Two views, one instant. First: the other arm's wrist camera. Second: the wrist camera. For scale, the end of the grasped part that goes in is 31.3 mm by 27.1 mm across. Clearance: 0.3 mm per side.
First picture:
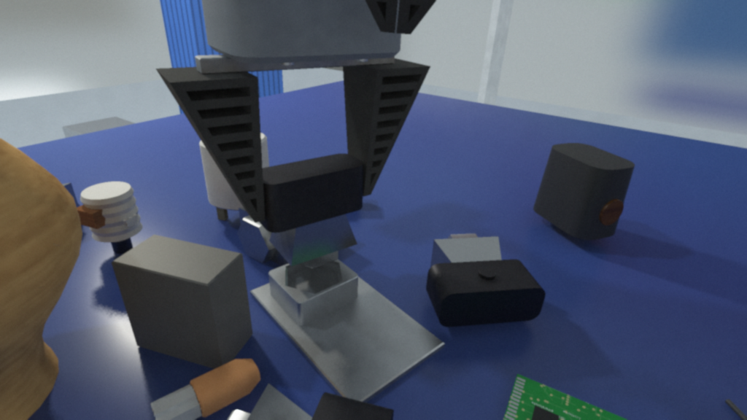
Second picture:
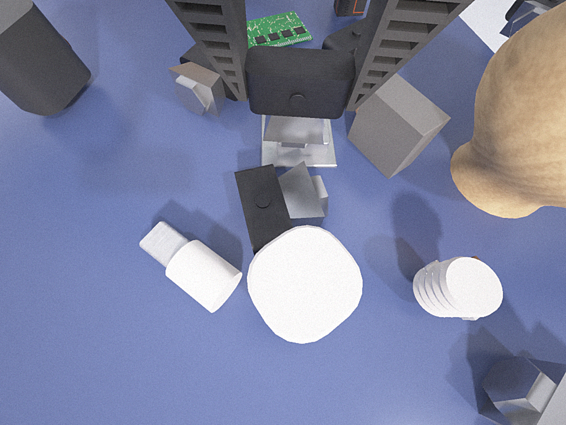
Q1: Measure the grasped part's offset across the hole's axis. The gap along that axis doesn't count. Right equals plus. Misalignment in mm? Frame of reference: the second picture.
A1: -5.6 mm
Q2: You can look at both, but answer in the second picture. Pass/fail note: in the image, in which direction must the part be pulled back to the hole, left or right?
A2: Right
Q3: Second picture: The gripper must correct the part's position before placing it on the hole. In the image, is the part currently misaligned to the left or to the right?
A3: To the left
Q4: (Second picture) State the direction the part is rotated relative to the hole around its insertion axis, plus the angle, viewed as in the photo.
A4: clockwise, 5°
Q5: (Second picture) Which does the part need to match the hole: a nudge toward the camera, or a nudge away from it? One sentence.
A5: It needs a nudge away from the camera.
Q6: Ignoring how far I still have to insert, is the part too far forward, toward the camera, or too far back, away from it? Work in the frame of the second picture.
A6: It's too far forward.
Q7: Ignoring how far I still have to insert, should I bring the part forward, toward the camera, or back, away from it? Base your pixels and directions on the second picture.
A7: I should bring it back.
